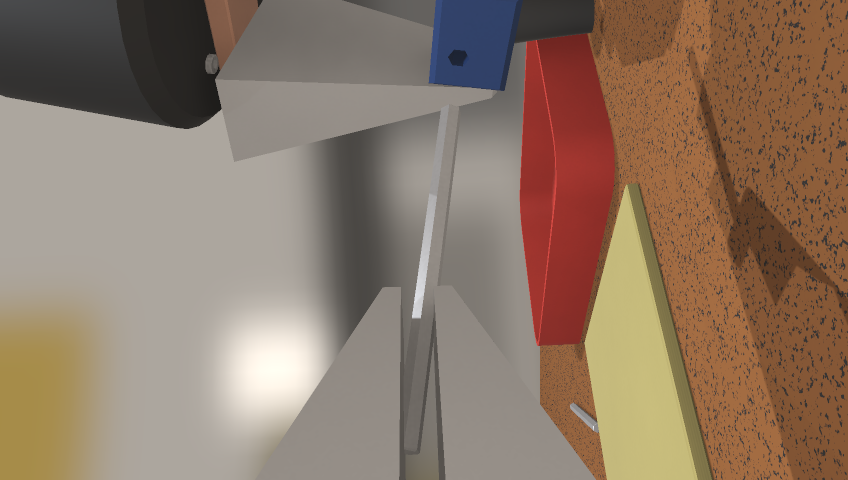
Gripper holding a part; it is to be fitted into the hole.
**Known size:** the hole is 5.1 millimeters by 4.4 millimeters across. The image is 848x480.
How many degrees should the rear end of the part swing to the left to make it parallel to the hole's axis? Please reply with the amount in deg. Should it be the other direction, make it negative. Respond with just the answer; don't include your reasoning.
-2
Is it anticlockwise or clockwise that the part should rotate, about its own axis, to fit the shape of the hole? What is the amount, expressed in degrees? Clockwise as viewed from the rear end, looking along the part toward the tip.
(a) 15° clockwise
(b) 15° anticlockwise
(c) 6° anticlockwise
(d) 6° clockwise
b
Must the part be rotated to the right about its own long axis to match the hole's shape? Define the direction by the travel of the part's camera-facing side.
no
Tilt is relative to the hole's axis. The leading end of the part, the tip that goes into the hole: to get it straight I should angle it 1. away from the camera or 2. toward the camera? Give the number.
1
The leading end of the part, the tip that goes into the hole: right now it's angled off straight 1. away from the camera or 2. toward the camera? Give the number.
2
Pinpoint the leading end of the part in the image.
[451, 110]
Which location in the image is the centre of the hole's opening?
[458, 58]
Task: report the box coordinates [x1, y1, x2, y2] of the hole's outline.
[448, 49, 468, 66]
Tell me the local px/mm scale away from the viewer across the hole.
3.6
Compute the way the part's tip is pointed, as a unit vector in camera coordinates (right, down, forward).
[0.13, -0.86, 0.49]
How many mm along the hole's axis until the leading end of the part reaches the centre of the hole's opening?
18.2 mm
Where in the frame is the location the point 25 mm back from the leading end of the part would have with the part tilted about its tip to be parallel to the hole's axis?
[443, 196]
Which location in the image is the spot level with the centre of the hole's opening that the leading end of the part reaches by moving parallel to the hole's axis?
[455, 58]
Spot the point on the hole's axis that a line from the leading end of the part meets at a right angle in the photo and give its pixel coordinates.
[454, 109]
